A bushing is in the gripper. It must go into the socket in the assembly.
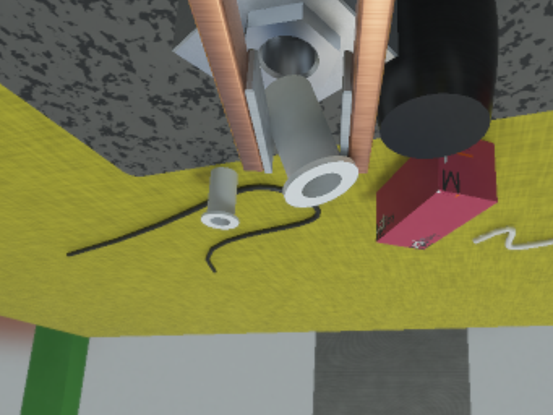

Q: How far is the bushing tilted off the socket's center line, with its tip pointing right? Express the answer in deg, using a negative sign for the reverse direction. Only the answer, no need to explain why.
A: -21.6
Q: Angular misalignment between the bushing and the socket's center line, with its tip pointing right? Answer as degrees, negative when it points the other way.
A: -21.6
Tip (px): (285, 96)
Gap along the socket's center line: 15 mm
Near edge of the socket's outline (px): (289, 38)
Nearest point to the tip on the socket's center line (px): (286, 98)
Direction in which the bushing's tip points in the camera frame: [-0.34, -0.91, 0.23]
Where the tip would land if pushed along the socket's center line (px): (288, 57)
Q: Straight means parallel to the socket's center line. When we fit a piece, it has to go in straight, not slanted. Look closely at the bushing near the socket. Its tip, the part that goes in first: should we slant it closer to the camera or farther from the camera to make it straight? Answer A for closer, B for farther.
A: A
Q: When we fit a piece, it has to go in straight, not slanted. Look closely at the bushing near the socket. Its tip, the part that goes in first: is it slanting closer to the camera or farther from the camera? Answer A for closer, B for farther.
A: B
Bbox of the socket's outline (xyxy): [261, 38, 315, 78]
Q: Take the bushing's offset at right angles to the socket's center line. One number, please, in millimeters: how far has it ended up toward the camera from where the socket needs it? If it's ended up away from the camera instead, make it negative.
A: +1 mm
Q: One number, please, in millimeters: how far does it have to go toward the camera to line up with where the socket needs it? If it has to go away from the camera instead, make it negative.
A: -1 mm
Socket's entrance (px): (288, 59)
